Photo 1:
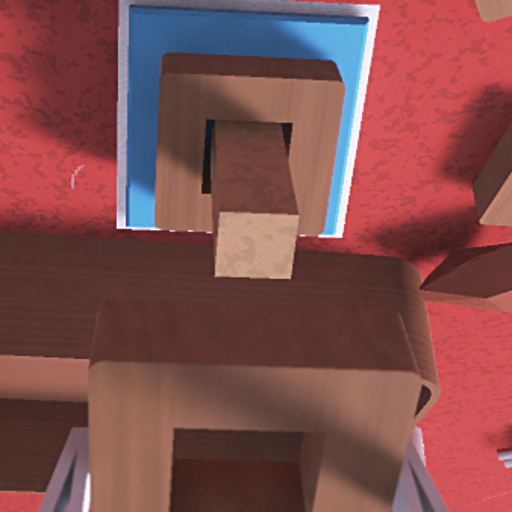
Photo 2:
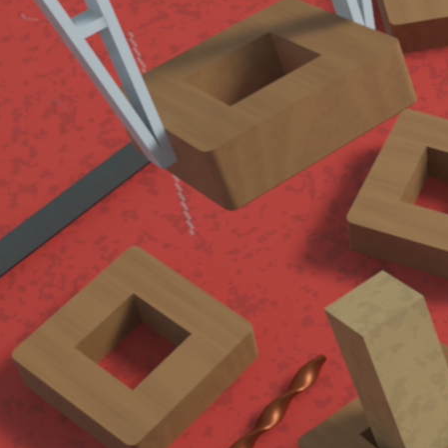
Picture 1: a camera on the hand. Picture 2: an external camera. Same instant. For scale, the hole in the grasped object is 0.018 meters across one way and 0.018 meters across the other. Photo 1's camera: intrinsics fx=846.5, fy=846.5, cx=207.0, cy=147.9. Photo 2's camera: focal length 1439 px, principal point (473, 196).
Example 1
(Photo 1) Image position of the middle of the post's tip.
(256, 246)
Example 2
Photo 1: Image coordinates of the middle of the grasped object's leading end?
(239, 413)
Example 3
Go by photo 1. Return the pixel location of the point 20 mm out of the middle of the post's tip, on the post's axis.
(264, 319)
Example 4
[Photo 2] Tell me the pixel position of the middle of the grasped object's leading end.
(273, 124)
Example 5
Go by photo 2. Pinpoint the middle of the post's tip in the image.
(373, 302)
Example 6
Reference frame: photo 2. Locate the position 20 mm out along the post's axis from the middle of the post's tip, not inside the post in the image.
(340, 215)
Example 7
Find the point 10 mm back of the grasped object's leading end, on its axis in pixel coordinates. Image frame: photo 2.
(253, 74)
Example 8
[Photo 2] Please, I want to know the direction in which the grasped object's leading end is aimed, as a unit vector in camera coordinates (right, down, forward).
[0.25, 0.82, 0.52]
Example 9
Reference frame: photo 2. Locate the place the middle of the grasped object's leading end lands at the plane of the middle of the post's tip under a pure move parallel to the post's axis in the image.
(345, 313)
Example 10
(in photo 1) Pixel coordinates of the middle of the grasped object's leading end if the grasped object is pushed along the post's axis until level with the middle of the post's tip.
(228, 236)
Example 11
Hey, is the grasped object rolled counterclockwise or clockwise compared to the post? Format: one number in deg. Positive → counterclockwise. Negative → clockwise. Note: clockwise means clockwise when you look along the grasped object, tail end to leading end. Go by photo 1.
0
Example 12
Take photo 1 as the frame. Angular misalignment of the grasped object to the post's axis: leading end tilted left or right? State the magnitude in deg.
0 deg
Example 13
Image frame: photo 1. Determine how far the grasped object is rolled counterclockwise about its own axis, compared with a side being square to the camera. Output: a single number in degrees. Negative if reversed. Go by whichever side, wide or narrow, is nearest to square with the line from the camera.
-7
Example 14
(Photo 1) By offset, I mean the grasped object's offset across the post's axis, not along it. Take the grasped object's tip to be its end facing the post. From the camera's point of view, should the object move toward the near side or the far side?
Toward the far side.
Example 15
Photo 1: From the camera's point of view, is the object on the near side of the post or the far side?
The near side.
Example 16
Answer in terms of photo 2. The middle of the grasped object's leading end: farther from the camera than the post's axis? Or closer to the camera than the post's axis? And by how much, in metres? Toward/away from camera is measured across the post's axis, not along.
0.0002 m closer
